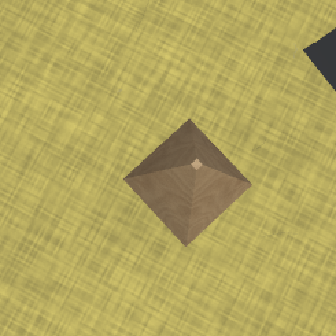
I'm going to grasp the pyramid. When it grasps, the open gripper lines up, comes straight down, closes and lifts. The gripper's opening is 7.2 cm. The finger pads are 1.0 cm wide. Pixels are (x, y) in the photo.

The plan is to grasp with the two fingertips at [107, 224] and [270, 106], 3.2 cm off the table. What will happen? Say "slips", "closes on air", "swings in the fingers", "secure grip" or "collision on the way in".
secure grip
